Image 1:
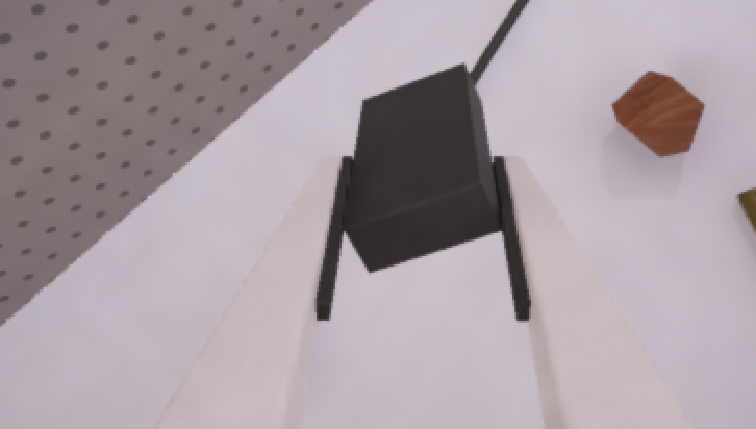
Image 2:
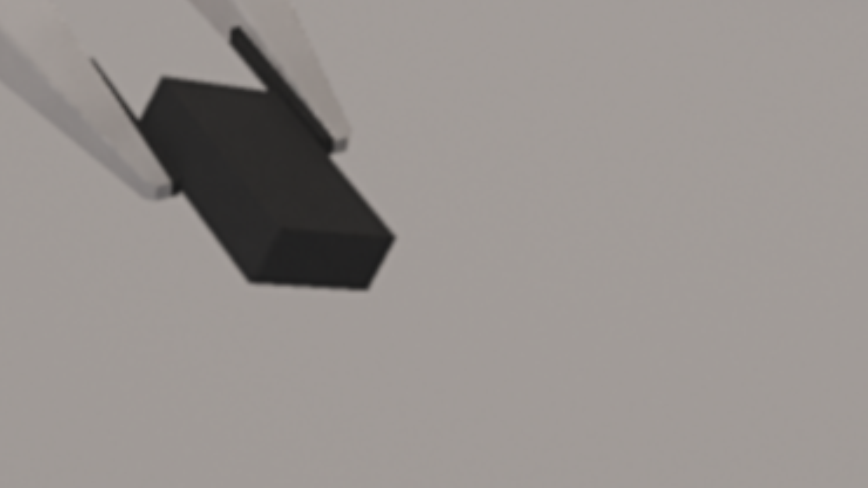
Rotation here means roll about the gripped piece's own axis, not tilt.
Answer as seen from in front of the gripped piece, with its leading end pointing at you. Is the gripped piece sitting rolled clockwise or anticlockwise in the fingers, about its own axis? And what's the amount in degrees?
clockwise, 23°
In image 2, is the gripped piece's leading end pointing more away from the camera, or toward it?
toward
